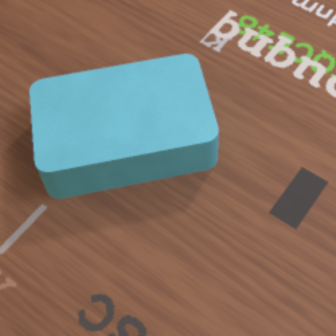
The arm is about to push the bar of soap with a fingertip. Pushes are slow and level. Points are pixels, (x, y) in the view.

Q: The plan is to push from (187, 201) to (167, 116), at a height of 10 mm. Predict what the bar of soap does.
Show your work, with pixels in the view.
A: In the view, it goes mostly up.
The center of mass is at (124, 124).
The push's line passes right of the center of mass.
Pushing up, right of the center of mass, turns it counterclockwise.
Answer: It slides, and turns counterclockwise by about 35° (seen from above).
